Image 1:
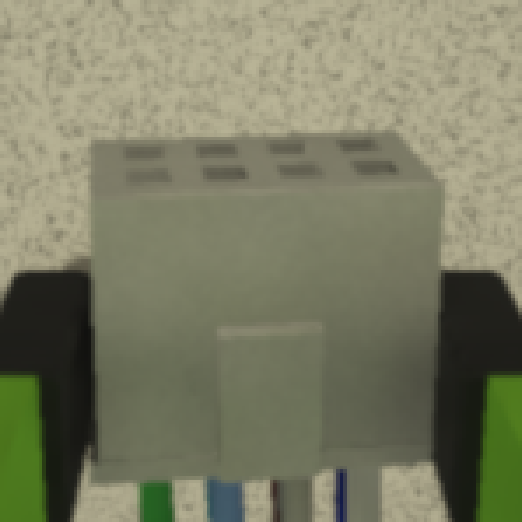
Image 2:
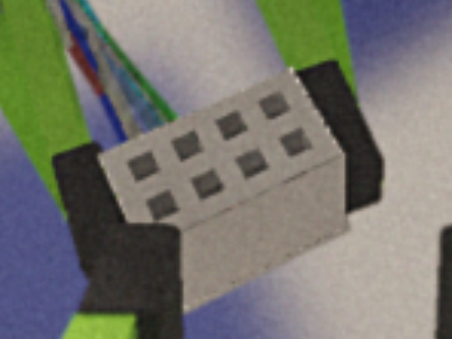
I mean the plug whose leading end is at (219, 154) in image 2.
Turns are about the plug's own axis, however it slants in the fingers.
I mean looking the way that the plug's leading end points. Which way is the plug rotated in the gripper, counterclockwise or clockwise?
Clockwise
